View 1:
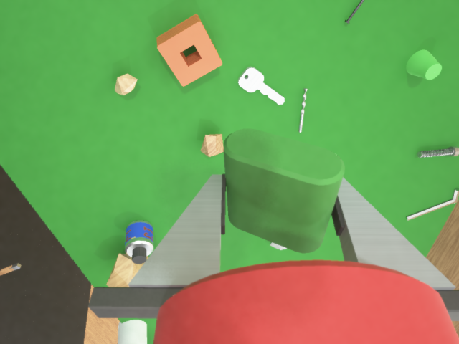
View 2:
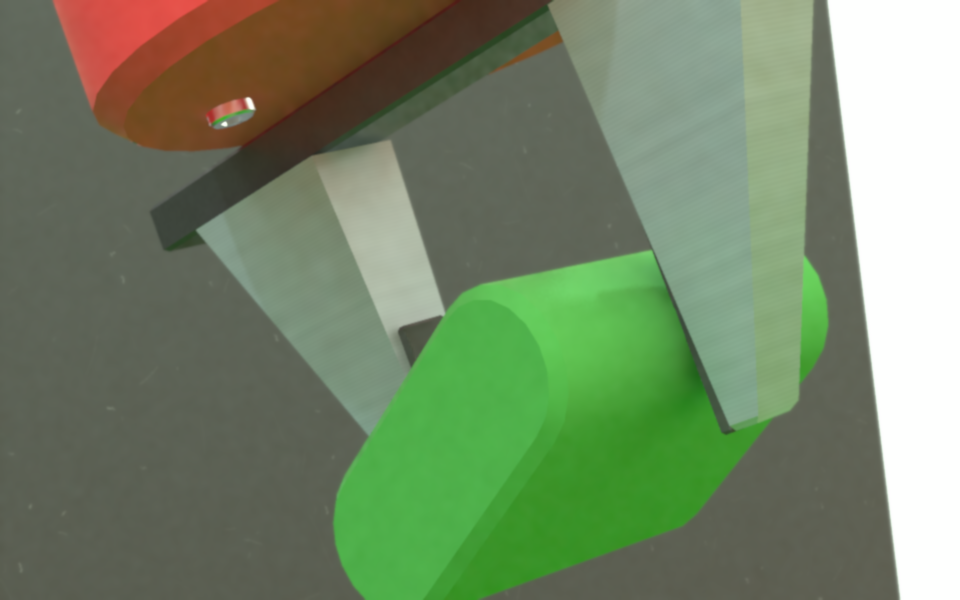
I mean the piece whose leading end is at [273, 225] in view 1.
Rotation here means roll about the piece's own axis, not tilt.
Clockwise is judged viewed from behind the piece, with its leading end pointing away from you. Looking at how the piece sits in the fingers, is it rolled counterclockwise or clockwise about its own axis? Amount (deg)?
26° clockwise

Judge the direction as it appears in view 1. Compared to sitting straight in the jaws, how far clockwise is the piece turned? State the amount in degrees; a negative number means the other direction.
+26

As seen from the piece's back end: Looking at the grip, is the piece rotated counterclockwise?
No

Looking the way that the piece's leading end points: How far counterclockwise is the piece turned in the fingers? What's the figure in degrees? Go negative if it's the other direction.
-26
